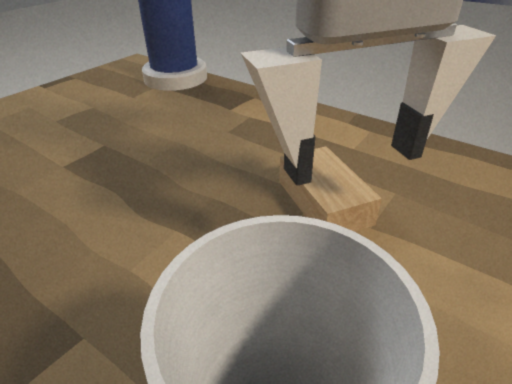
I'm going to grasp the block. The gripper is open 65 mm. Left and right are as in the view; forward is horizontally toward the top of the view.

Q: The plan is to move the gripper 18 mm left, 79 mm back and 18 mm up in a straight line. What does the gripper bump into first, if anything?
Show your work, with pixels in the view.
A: Path of the gripper's tip: [353, 163] to [356, 231]
Height above the table: 73 mm to 91 mm
After 64 mm, a finger hits the cup at [268, 216].
Answer: The cup
